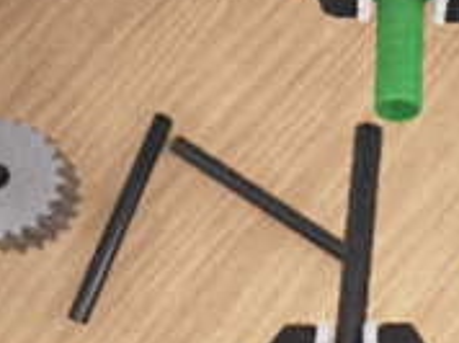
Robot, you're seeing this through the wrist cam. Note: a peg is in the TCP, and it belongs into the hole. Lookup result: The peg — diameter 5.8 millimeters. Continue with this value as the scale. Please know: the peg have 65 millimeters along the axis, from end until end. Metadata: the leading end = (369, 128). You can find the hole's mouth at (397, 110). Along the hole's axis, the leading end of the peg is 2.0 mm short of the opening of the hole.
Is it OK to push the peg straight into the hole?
No. Tilt the peg's tail end 3 degrees right, pivoting on its leading end. Shift the peg 5.4 mm right and 3.3 mm towards the camera. Then push it straight in.
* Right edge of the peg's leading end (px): (383, 129)
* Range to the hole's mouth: 12.9 cm
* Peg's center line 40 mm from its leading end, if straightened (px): (361, 327)
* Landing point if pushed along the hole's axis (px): (369, 119)
